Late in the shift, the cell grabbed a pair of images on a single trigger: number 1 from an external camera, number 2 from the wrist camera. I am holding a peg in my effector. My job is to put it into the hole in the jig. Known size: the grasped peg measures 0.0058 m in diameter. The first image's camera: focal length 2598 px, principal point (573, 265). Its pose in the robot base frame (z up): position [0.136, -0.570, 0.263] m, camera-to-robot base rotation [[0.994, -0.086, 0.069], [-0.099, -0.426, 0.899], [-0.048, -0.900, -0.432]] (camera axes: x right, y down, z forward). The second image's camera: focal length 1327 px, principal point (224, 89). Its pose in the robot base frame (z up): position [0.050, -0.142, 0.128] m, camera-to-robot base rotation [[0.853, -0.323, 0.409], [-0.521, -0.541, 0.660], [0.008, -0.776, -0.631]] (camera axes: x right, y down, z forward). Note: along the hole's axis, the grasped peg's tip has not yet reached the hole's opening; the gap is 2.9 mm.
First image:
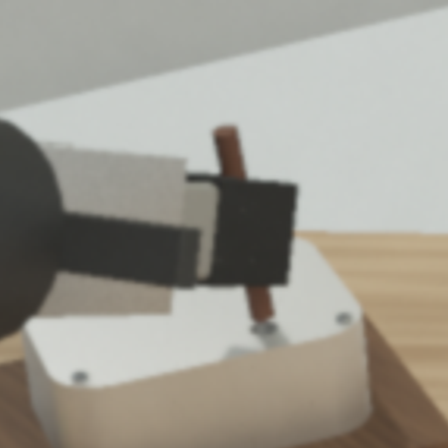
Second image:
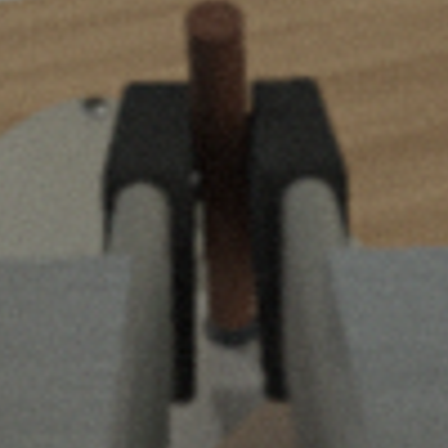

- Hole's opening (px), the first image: (264, 328)
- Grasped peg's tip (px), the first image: (262, 316)
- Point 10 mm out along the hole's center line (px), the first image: (259, 287)
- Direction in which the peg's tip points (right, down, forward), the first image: [0.12, 0.87, 0.47]
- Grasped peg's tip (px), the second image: (230, 309)
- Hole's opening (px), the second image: (230, 326)
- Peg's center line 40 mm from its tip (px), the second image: (216, 61)
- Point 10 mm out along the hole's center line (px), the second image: (231, 269)
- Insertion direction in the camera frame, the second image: [-0.01, 0.78, 0.63]
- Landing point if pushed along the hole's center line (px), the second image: (230, 325)
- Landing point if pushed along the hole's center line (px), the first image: (264, 328)

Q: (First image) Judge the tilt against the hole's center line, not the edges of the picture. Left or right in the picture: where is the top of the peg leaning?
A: Left

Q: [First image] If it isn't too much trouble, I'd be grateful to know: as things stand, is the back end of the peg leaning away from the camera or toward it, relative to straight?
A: Toward

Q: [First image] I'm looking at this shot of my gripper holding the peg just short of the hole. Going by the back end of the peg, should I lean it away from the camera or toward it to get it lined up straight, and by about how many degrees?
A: Away from the camera, 2.1°

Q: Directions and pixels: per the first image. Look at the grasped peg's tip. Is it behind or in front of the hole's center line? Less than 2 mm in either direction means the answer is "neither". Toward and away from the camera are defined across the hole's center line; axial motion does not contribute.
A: neither

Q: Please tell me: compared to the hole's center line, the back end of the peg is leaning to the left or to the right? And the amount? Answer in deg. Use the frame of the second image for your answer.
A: Left, 2.6°

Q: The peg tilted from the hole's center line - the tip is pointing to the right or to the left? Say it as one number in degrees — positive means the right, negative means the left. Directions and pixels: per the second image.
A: +2.6
